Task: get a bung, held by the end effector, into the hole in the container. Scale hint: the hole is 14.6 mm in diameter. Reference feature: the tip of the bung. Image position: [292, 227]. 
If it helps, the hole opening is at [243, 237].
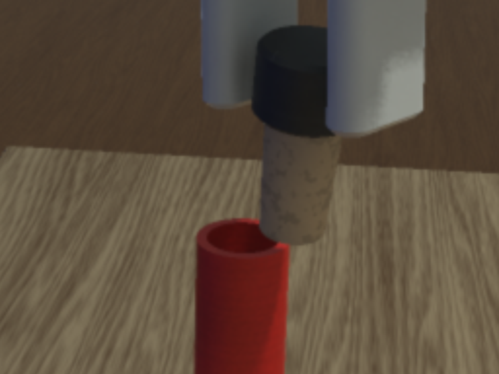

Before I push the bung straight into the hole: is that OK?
Not yet. Swing the bung's back end 4° left and 7° away from the camera, pivoting on its tip. Move the bung 9 mm left and 11 mm away from the camera. Then slide it straight in.
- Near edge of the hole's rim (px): [242, 253]
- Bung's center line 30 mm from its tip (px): [308, 84]
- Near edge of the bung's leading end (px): [291, 245]
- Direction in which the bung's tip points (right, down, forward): [-0.11, 0.90, 0.42]
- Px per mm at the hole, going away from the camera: 2.1
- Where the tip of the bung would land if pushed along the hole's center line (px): [290, 263]
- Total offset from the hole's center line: 15 mm
